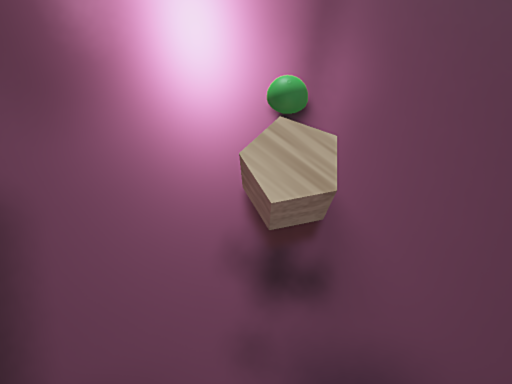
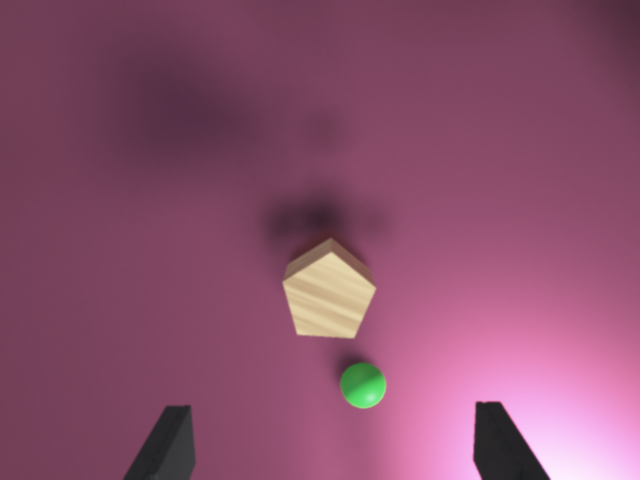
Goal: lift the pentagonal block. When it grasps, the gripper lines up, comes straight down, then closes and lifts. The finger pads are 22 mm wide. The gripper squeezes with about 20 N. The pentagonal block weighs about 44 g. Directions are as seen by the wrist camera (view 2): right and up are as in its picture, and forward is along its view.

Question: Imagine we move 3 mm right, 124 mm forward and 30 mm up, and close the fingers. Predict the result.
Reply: It's held firmly, and lifts cleanly.

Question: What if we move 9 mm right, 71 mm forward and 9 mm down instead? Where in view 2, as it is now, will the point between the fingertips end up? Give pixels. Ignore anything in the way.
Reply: (347, 393)

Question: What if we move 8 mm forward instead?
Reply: (332, 423)

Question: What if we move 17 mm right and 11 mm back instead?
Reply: (387, 446)

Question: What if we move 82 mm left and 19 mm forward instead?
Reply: (110, 412)
